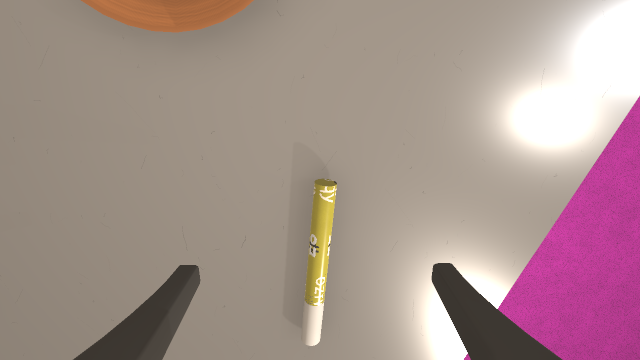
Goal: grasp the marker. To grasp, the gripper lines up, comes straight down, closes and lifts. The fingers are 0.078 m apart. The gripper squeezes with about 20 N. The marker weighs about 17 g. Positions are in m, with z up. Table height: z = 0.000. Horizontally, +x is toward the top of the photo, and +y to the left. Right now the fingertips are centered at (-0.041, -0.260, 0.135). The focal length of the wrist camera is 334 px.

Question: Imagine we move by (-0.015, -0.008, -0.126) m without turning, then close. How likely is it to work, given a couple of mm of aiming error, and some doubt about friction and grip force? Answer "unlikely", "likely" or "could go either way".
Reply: could go either way

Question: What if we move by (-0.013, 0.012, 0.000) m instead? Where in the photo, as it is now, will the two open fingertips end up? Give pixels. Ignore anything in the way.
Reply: (168, 305) and (393, 304)

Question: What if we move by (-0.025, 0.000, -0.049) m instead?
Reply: (237, 258) and (393, 257)
